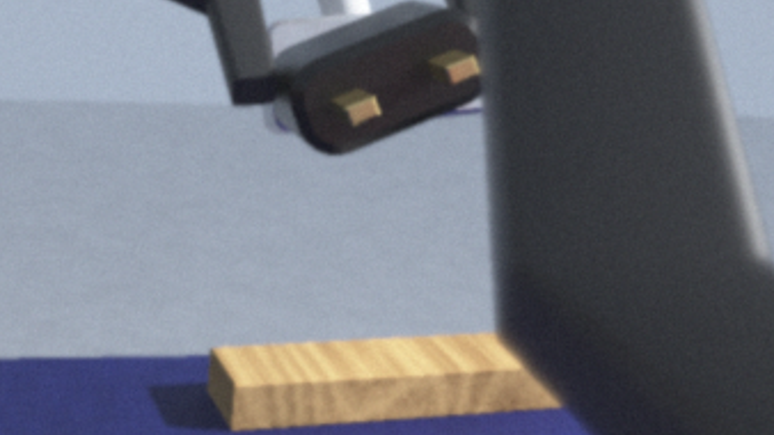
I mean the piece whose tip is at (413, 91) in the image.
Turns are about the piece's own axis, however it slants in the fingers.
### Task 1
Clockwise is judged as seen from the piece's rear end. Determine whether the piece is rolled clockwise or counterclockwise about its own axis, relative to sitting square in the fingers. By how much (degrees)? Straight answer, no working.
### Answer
Clockwise, 17°
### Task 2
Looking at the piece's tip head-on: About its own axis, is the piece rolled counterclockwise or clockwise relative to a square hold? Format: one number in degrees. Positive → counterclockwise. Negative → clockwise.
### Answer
+17
